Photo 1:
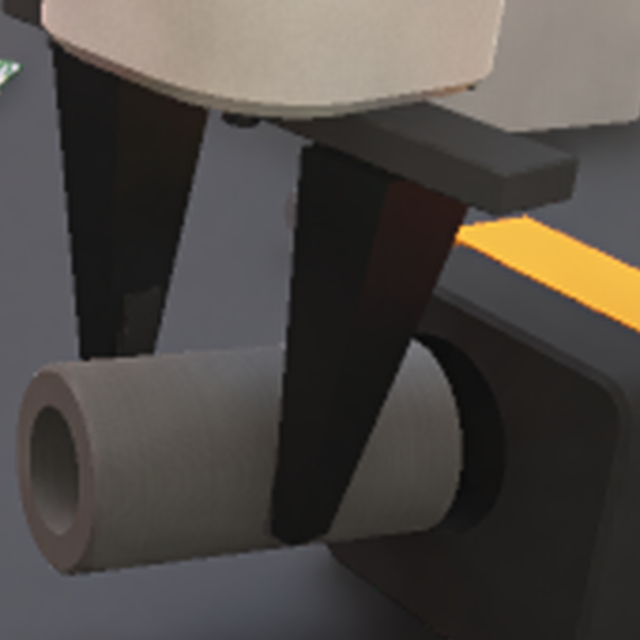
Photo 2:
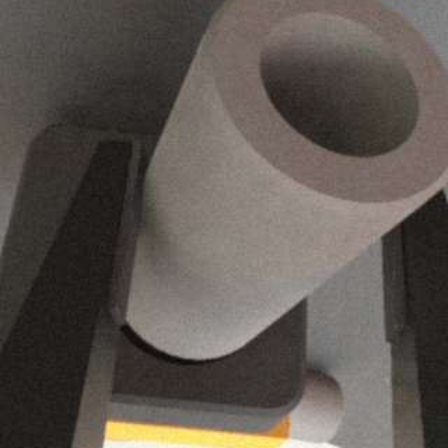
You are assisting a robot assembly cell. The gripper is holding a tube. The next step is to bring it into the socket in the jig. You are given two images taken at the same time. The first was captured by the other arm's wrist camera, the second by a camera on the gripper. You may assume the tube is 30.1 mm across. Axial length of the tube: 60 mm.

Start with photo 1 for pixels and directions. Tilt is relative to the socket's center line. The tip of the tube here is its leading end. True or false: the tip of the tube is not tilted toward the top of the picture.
True

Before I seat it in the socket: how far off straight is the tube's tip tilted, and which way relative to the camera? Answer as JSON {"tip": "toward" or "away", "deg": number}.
{"tip": "toward", "deg": 9}

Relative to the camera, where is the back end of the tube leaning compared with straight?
Away from the camera

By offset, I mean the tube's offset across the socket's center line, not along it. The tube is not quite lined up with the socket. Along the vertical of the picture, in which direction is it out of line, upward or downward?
Upward

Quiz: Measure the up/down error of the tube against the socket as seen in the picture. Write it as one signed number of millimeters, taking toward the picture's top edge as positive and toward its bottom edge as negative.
+1.0 mm

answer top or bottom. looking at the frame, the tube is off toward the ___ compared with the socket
top
